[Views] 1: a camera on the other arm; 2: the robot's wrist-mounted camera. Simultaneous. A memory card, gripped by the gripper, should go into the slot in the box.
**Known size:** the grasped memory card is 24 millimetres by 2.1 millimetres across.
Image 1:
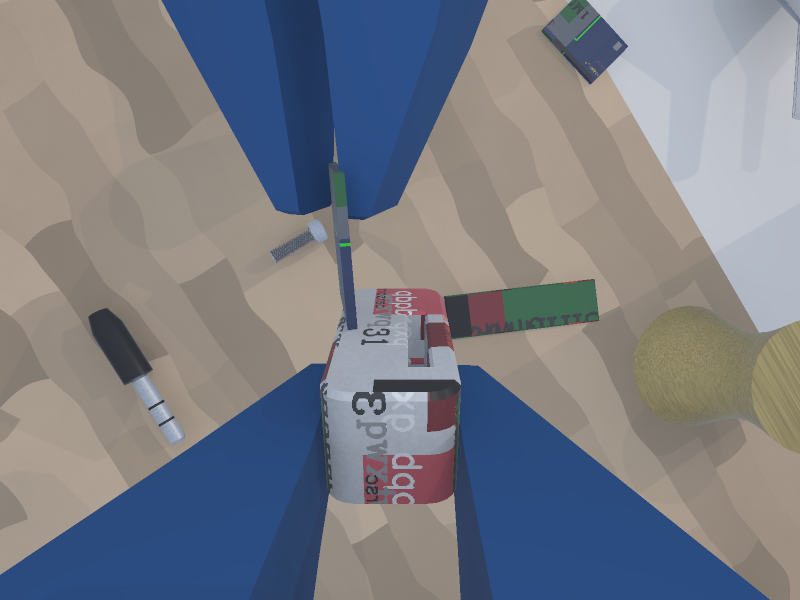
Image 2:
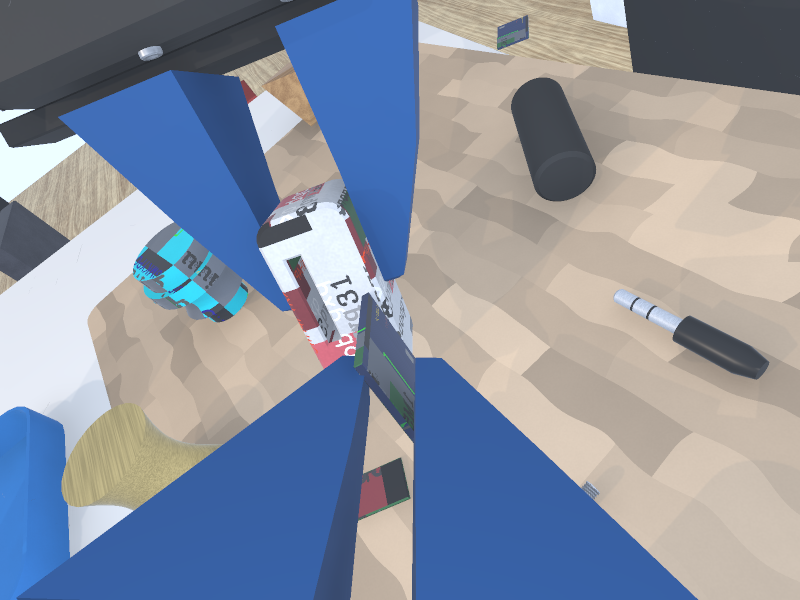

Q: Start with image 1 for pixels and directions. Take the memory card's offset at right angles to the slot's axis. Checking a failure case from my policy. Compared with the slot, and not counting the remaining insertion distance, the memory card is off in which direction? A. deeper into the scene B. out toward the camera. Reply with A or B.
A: A
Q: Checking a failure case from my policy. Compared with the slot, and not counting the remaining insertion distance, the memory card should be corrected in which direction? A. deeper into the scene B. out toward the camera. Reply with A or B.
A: B
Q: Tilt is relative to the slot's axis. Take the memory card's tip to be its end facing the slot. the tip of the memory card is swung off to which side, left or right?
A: right
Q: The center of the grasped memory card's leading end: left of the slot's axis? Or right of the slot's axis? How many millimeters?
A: Left, 15.0 mm
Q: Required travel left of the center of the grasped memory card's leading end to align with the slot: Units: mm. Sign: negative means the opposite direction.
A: -15.0
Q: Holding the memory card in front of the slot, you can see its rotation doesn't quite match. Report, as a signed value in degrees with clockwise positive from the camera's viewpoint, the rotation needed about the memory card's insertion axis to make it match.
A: +10 degrees
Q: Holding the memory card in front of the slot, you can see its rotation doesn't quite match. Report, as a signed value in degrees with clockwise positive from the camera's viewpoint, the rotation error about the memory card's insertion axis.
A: -10 degrees
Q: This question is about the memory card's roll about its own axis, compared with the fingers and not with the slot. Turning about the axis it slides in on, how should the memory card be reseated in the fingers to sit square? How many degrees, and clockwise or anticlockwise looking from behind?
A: 32 degrees clockwise
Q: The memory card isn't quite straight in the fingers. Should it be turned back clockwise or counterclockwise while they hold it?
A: It should be turned back clockwise, 32 degrees.
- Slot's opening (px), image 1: (417, 335)
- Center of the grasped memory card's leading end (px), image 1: (348, 309)
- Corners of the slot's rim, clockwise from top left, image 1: (407, 312), (424, 312), (430, 365), (408, 365)
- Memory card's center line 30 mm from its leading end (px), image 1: (335, 176)
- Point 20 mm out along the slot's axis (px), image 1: (418, 240)
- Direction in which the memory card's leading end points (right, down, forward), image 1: [0.05, 0.93, 0.35]
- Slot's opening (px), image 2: (314, 302)
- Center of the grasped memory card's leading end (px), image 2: (389, 328)
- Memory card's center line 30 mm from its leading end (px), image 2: (389, 399)
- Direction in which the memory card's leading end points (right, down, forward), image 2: [-0.02, -0.47, 0.88]
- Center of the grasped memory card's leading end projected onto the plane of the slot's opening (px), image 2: (390, 327)
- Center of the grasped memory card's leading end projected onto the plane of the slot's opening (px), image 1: (348, 311)
